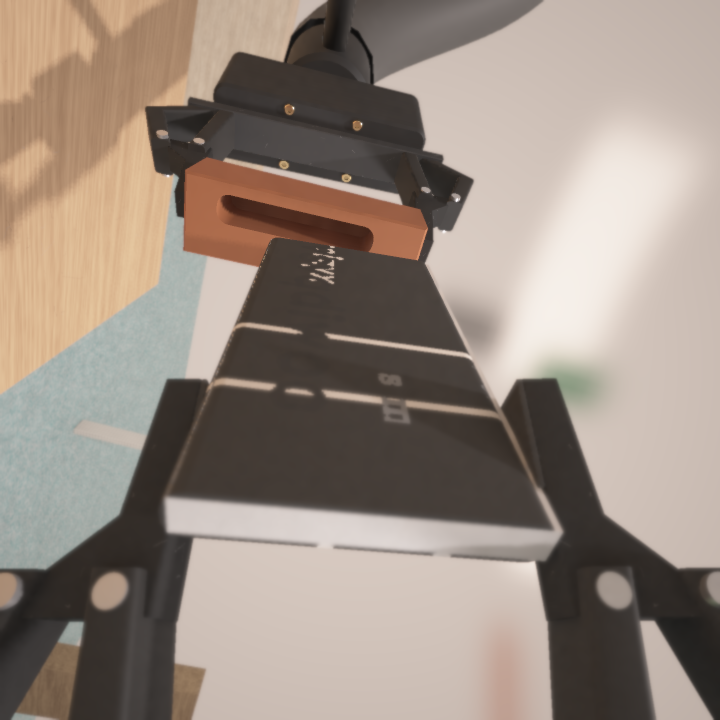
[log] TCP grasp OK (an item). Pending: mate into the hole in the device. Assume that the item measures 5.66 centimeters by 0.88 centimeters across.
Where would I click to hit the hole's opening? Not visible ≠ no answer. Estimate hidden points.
(296, 225)
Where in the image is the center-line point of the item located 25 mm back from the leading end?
(350, 288)
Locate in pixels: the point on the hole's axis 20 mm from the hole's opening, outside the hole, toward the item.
(289, 243)
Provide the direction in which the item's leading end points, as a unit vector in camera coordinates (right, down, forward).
[-0.05, -0.52, 0.85]
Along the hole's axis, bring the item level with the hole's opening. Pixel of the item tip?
(349, 246)
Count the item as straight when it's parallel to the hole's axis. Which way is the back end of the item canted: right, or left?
It's canted right.
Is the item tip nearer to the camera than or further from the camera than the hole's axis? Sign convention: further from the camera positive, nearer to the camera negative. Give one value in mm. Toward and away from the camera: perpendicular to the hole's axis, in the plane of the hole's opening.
2
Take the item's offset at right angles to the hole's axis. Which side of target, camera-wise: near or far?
Far.
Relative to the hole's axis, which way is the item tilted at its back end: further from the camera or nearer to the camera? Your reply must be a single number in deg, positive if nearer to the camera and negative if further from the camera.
1.9
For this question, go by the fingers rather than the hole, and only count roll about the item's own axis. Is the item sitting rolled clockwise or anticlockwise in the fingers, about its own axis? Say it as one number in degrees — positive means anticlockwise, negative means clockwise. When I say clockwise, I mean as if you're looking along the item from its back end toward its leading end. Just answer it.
-10.4
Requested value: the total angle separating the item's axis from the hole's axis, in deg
3.0°
